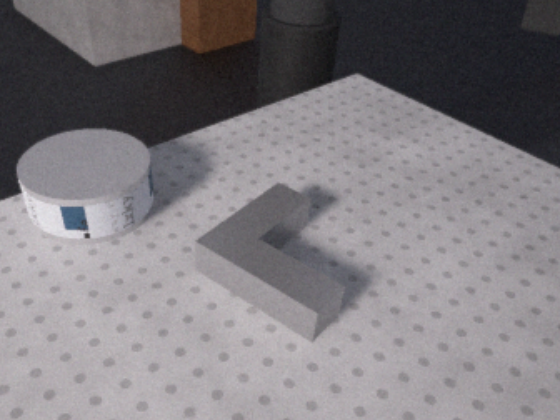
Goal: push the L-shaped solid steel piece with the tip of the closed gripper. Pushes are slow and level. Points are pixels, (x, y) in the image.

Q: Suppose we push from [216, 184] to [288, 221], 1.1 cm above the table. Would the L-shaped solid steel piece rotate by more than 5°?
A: Yes
